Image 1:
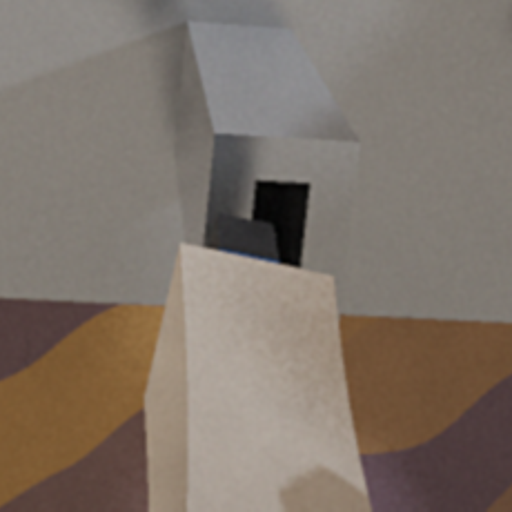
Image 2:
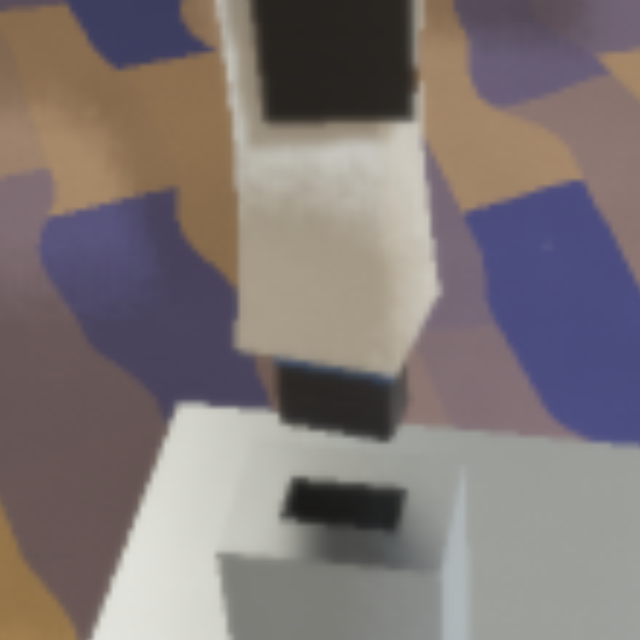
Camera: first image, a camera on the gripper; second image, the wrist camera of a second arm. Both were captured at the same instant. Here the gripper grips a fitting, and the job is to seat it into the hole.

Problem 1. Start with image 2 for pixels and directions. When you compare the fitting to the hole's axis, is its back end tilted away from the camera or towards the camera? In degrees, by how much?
away, 5 deg

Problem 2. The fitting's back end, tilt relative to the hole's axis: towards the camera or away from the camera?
away

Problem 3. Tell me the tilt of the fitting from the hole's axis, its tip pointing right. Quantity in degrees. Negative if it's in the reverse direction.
-1

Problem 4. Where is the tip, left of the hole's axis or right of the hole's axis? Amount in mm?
right, 1 mm

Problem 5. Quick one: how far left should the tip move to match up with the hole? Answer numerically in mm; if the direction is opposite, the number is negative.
1

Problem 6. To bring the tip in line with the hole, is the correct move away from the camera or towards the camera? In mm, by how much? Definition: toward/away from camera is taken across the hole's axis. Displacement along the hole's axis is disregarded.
towards, 5 mm

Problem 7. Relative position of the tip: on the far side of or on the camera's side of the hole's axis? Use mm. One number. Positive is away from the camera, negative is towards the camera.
5

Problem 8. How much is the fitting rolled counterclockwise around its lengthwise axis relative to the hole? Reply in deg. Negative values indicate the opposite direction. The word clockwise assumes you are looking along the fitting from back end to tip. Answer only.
-7
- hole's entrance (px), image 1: x=277, y=231
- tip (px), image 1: x=232, y=266
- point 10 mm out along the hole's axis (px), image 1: x=296, y=289
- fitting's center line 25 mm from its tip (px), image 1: x=248, y=472
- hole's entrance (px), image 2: x=343, y=504
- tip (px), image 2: x=344, y=417
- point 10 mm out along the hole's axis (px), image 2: x=337, y=422
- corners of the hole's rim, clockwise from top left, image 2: x=291, y=476, x=408, y=488, x=397, y=532, x=278, y=520
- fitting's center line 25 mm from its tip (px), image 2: x=332, y=175
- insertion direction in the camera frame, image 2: [-0.01, 0.66, 0.75]
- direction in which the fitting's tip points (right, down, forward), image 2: [-0.02, 0.72, 0.69]
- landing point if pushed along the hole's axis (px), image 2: x=348, y=463
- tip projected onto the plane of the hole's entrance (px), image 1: x=225, y=234
